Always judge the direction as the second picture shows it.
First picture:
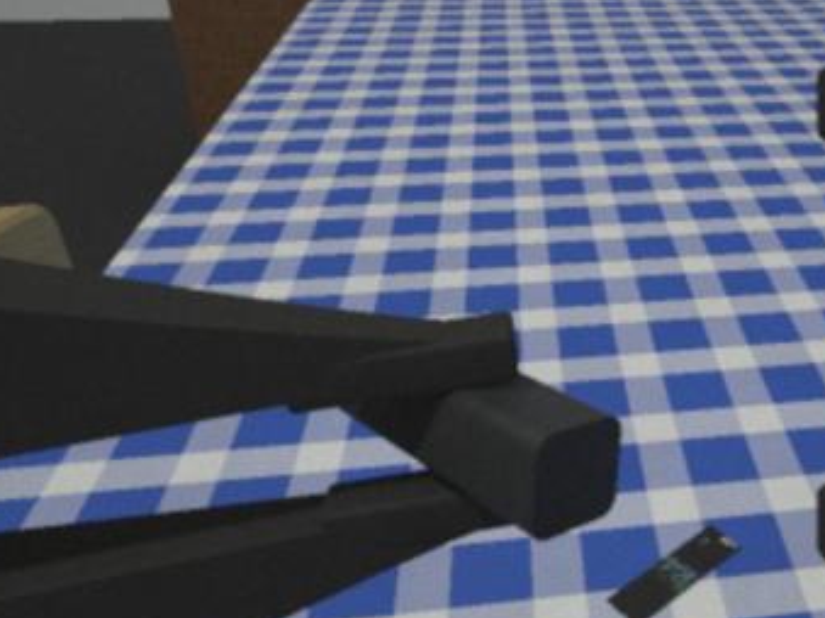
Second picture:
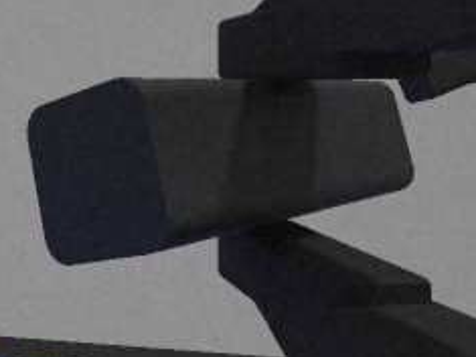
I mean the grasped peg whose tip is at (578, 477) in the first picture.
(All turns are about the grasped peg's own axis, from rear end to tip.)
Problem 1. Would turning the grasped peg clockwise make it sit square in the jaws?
yes
